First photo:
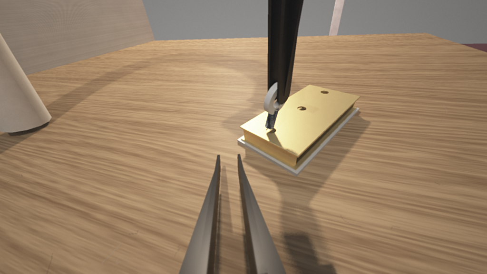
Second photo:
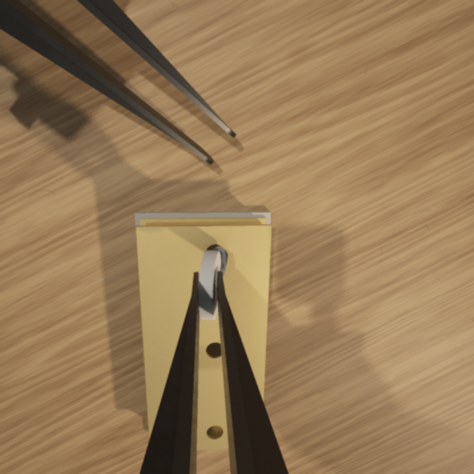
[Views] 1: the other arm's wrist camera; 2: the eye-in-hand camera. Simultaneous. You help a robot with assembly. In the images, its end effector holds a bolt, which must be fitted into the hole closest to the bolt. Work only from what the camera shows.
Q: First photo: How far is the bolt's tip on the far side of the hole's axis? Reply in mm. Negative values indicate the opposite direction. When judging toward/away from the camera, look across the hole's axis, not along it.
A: 0.9

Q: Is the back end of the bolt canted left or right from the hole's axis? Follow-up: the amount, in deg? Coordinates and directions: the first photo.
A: 11° right

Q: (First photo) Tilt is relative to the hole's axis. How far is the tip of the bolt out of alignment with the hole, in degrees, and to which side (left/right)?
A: 11 degrees, left
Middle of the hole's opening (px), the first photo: (271, 130)
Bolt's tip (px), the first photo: (269, 126)
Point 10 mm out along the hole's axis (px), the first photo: (271, 122)
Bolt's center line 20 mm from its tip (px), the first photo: (273, 110)
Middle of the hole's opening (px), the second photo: (215, 253)
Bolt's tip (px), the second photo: (219, 255)
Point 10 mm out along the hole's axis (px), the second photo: (216, 260)
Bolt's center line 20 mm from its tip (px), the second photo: (214, 271)
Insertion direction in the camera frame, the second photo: [-0.11, -0.28, 0.95]
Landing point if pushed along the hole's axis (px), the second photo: (218, 252)
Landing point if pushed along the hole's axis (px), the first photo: (269, 129)

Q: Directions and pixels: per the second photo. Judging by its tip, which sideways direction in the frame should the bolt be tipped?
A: Left

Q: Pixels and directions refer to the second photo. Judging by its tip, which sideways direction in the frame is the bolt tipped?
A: Right
